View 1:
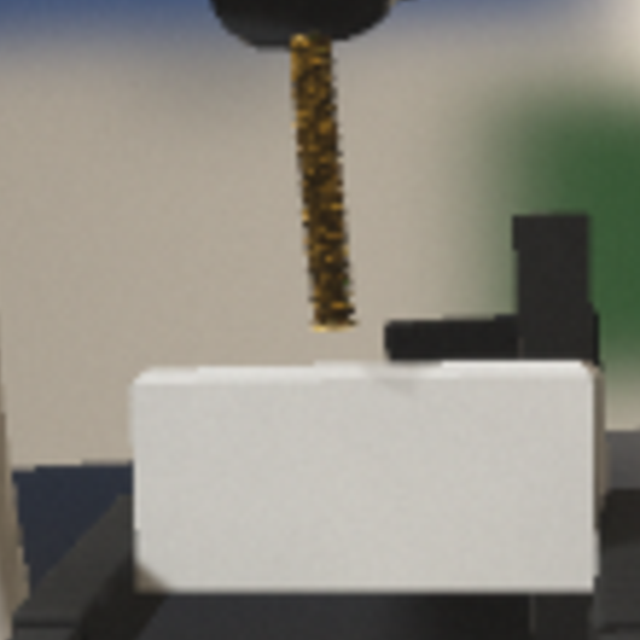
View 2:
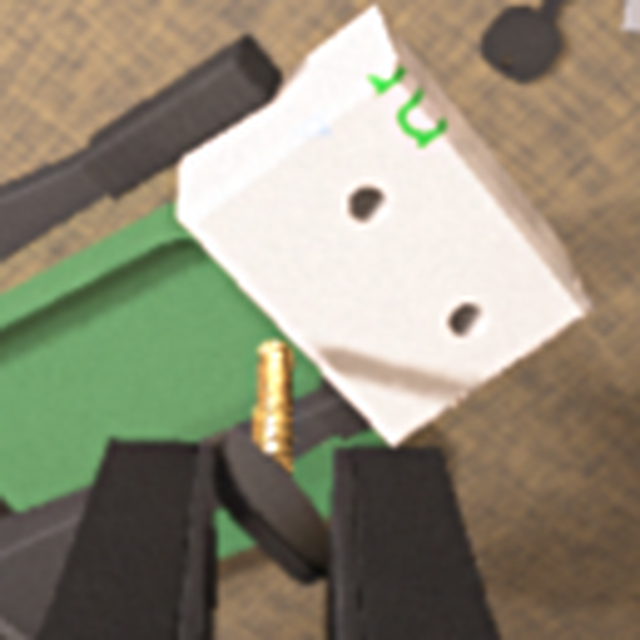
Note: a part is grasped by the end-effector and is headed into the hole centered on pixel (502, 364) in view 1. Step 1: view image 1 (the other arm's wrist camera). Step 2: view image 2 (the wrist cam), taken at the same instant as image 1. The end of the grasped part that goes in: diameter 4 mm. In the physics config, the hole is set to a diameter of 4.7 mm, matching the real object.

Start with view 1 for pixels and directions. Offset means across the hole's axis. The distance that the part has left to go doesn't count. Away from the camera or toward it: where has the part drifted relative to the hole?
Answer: Toward it
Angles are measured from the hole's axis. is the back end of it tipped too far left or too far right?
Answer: left
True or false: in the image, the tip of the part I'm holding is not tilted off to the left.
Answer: True
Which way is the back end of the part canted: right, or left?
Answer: It's canted left.
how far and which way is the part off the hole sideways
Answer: 15 mm left
